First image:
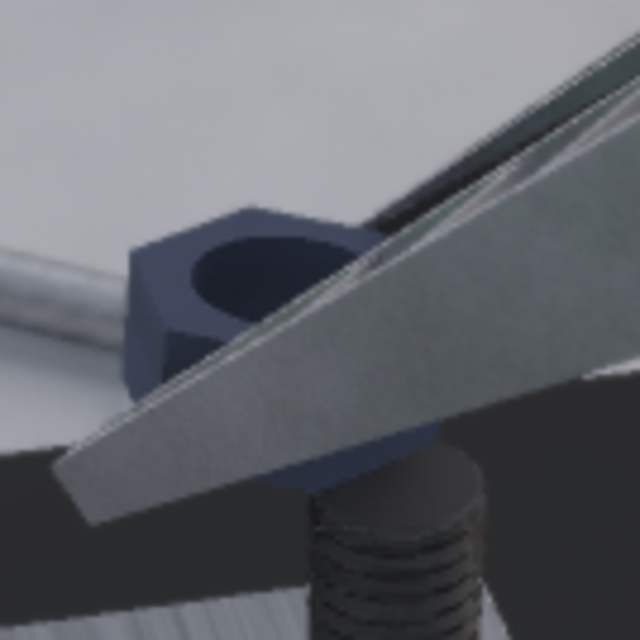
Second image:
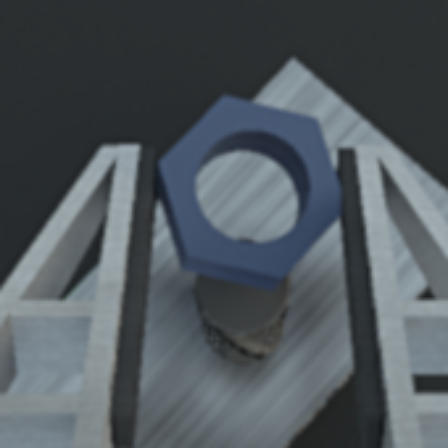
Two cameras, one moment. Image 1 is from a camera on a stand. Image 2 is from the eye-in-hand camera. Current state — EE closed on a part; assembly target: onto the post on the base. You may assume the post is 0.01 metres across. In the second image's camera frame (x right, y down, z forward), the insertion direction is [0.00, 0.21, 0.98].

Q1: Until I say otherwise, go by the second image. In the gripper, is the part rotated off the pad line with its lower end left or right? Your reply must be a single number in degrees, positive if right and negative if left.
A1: -6
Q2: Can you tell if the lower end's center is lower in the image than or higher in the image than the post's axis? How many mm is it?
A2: Higher, 8.1 mm
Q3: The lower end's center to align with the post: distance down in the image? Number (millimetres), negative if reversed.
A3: +8.1
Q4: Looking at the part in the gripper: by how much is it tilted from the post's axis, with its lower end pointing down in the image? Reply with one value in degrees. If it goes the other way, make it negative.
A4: 0
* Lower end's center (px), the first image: [277, 414]
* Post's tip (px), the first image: [397, 478]
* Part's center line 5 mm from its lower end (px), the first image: [284, 336]
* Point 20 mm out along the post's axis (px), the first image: [405, 175]
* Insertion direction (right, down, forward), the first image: [0.00, 0.83, 0.55]
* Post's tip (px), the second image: [242, 286]
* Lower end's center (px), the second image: [243, 204]
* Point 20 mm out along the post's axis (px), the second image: [241, 249]
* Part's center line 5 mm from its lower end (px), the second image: [249, 193]
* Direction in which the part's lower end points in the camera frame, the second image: [-0.11, 0.20, 0.97]
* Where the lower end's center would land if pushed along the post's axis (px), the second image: [243, 206]
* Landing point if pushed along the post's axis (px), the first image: [277, 430]
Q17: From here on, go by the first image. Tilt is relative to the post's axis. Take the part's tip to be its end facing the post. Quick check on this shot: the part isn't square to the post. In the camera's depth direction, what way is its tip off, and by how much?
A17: Toward the camera, 5°
